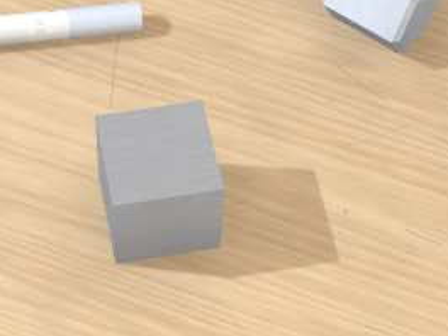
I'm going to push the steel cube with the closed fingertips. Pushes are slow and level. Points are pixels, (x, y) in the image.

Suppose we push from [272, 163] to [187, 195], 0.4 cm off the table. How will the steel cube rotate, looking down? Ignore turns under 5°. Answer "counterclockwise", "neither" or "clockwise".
neither
